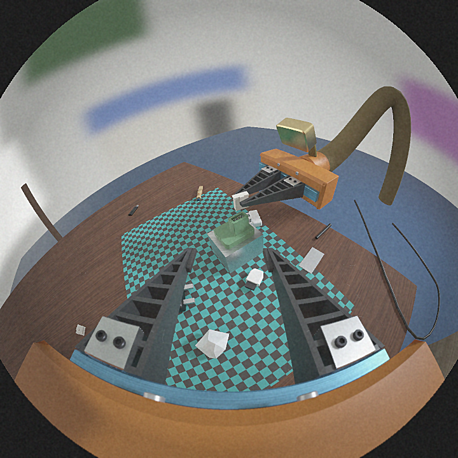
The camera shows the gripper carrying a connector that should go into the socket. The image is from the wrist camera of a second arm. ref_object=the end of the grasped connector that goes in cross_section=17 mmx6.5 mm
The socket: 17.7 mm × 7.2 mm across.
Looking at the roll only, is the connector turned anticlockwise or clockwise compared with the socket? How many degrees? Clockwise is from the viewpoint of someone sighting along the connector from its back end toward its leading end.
clockwise, 12°
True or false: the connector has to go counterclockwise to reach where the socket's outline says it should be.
True.
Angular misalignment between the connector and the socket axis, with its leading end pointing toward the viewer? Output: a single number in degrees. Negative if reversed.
-2
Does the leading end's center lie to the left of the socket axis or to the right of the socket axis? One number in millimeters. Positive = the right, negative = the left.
6
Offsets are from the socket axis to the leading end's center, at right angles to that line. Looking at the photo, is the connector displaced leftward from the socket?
No
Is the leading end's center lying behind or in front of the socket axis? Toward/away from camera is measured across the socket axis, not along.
behind
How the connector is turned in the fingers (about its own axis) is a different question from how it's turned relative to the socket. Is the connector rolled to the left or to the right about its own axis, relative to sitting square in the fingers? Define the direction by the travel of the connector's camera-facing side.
left
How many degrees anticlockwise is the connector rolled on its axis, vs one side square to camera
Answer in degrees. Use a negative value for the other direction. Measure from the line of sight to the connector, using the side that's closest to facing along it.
20
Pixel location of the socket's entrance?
[238, 217]
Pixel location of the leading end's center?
[241, 207]
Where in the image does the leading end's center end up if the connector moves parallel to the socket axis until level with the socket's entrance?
[242, 214]
